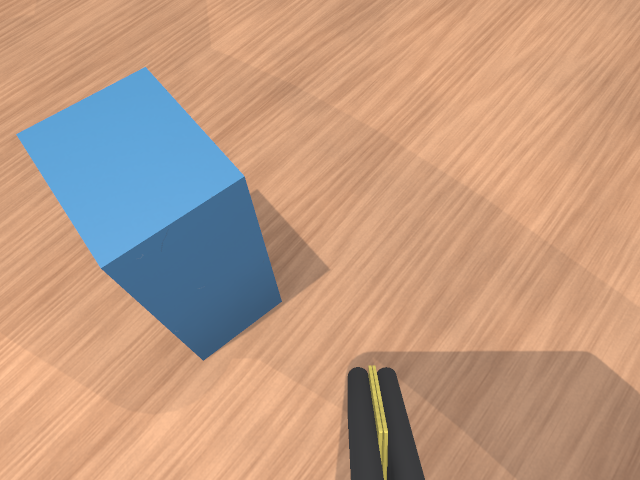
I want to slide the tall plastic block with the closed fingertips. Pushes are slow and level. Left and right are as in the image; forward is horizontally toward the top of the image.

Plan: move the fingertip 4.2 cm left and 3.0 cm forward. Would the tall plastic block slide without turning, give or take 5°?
Yes
